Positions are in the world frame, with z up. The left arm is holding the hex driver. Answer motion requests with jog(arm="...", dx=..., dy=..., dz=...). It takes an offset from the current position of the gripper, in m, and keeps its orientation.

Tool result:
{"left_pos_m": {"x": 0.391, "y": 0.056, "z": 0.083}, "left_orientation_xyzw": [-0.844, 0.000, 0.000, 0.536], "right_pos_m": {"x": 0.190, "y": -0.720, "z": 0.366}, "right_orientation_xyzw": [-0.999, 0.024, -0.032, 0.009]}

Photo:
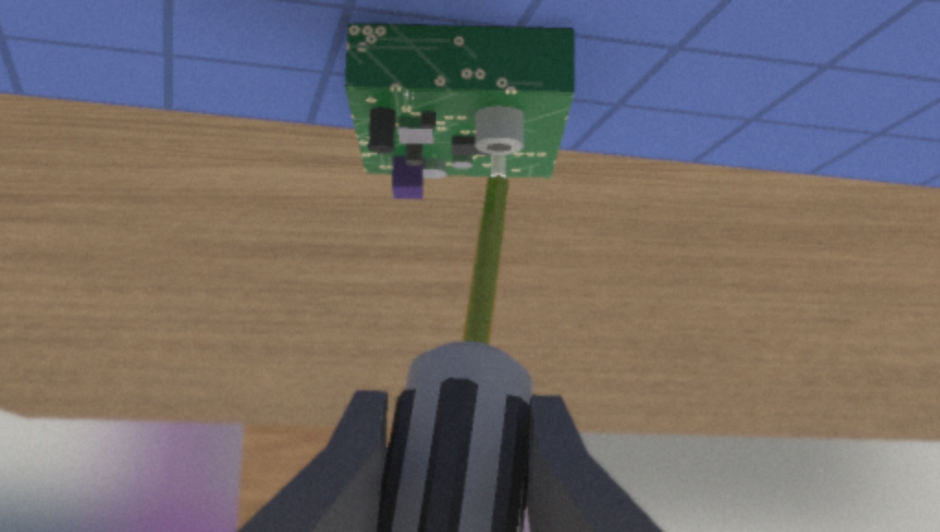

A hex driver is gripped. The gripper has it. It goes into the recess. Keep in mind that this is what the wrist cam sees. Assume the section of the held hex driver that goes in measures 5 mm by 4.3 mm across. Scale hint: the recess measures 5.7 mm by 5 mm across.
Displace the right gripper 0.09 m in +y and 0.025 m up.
jog(arm="right", dx=0.000, dy=0.090, dz=0.025)

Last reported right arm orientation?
[-0.999, 0.024, -0.032, 0.009]

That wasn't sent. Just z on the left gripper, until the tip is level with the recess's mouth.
jog(arm="left", dx=0.000, dy=0.000, dz=-0.006)
